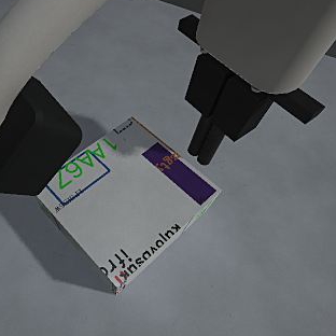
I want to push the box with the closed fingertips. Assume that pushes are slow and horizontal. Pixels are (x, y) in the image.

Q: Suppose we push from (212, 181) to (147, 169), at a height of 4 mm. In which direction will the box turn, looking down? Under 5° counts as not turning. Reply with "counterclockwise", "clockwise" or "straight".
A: counterclockwise
